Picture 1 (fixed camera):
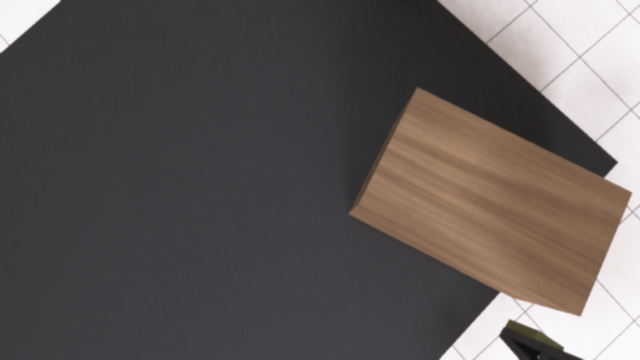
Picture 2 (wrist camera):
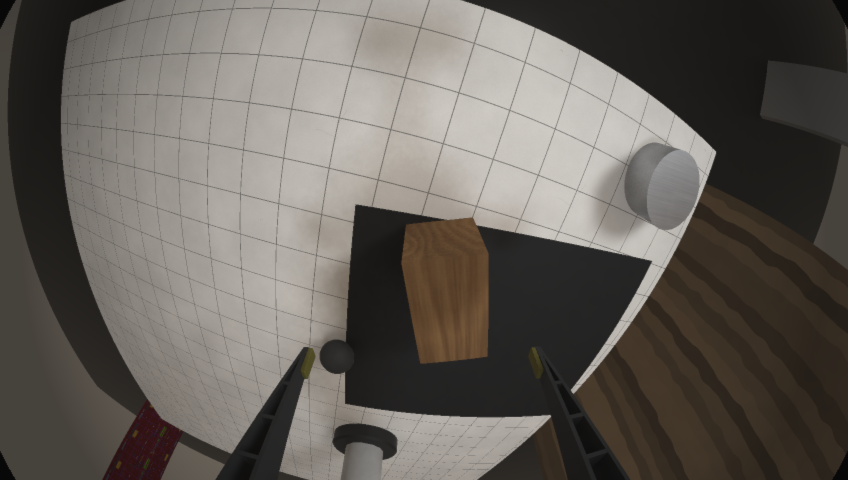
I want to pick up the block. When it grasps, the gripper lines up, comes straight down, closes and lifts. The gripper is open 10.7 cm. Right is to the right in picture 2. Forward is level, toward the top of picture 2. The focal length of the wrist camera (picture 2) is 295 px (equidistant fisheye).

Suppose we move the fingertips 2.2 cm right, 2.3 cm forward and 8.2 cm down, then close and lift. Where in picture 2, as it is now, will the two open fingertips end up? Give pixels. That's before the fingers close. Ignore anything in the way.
[375, 238] and [530, 238]

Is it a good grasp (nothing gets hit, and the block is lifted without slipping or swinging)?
Yes.

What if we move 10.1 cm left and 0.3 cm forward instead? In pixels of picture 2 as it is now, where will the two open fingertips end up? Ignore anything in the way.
[173, 326] and [325, 349]

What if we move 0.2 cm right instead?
[319, 352] and [533, 351]

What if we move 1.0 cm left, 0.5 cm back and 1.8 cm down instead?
[309, 334] and [502, 336]

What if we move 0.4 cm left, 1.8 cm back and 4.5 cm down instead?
[332, 320] and [497, 320]
